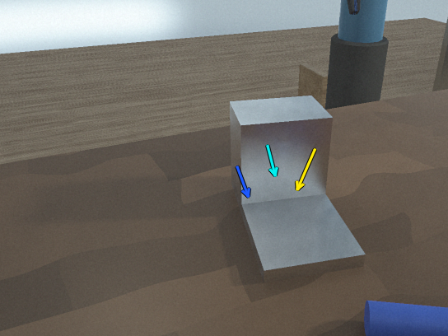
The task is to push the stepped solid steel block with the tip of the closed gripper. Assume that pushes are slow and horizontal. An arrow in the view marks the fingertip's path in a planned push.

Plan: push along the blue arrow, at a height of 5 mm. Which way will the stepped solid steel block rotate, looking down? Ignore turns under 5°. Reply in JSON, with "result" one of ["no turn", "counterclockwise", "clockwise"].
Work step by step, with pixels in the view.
The push goes from (237, 167) to (248, 196).
In the view, it goes mostly down.
The center of mass is at (280, 166). Projected to the push's height, it's at (279, 195).
The push's line passes left of the center of mass.
Pushing down, left of the center of mass, turns it counterclockwise.
Answer: {"result": "counterclockwise"}
